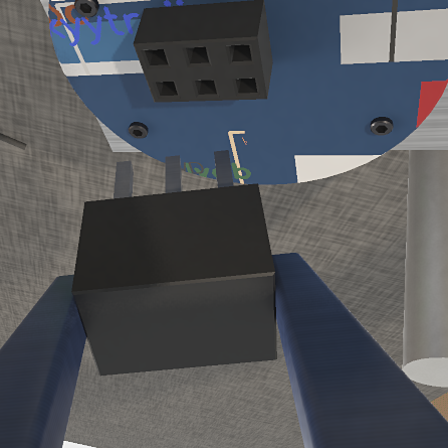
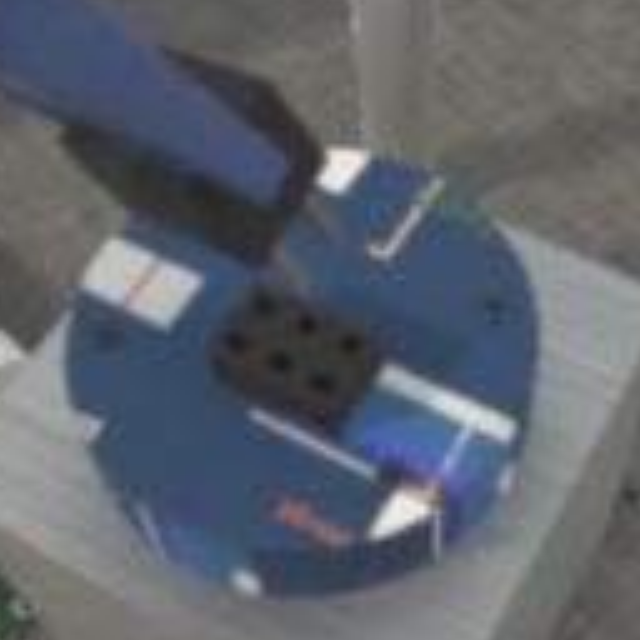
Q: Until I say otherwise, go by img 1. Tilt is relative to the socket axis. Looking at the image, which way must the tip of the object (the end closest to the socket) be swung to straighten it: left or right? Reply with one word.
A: right
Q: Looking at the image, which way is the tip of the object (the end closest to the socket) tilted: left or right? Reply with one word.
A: left
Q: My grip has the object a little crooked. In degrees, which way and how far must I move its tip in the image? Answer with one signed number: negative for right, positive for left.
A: -9°
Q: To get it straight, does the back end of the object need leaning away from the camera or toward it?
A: Away from the camera
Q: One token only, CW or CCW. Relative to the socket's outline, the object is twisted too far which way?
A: CW
